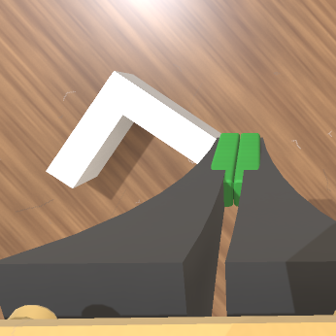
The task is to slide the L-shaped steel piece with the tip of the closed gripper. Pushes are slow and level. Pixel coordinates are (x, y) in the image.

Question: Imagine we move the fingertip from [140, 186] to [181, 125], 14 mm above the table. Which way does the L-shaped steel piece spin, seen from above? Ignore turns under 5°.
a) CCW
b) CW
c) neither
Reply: a

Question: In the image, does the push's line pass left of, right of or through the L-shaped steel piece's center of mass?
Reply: Right of it

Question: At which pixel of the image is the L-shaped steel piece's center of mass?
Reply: [136, 126]

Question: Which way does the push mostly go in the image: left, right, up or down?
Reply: up
